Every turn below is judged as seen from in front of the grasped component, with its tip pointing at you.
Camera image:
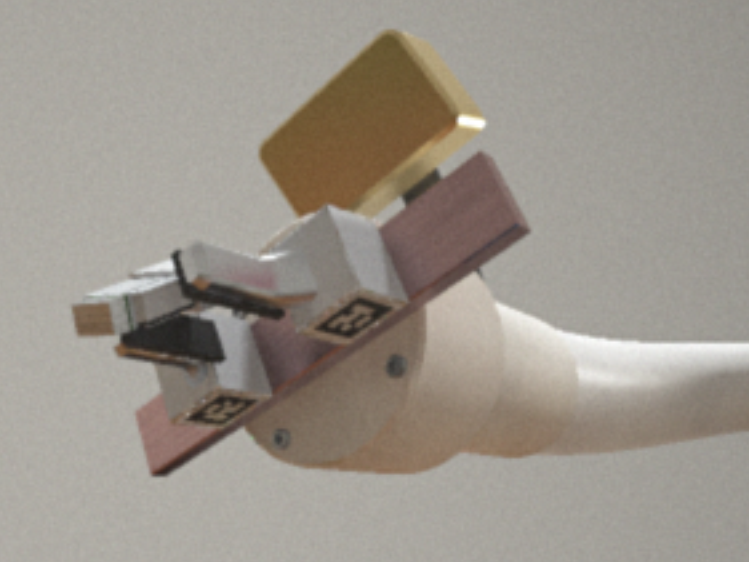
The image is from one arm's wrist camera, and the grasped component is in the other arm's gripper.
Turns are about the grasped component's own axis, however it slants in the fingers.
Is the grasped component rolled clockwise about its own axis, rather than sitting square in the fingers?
yes

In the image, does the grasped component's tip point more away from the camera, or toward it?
toward
